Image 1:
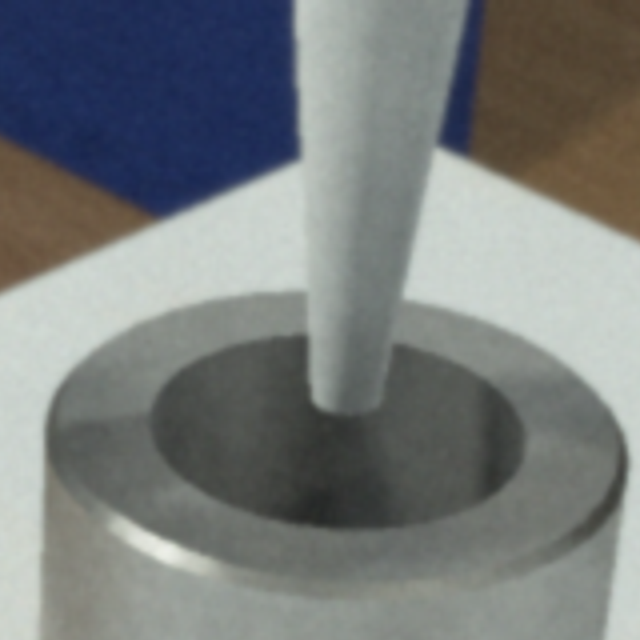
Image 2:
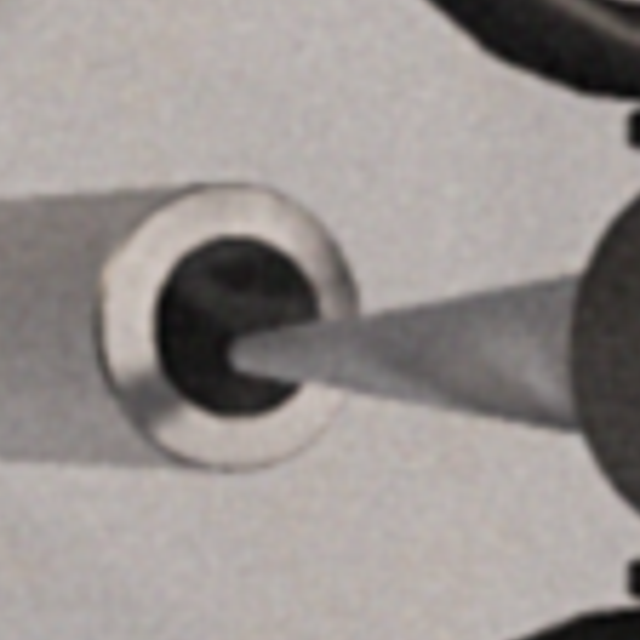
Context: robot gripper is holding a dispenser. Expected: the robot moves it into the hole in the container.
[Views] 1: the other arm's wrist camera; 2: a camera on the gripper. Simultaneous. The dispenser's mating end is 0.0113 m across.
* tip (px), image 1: (346, 397)
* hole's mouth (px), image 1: (337, 428)
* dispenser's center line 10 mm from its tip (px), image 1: (370, 113)
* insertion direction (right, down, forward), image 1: [-0.04, 0.76, 0.65]
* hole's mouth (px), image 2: (240, 327)
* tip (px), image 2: (246, 354)
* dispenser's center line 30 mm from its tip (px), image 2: (551, 354)
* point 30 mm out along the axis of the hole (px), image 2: (545, 323)
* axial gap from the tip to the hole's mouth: 0.2 mm
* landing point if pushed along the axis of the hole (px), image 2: (244, 354)
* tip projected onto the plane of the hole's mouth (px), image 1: (345, 401)
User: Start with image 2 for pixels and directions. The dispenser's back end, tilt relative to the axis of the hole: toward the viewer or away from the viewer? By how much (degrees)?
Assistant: 0.0 deg
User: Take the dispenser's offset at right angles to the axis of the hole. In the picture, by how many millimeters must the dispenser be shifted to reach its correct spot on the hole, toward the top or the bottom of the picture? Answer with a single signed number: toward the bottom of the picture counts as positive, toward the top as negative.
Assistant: -1.8 mm
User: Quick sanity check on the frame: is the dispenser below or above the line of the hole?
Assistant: Below
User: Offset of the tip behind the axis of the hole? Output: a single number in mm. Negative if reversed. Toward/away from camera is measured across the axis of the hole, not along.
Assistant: 0.3
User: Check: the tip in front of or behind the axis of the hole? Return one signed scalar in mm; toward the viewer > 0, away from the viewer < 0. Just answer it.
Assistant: -0.3
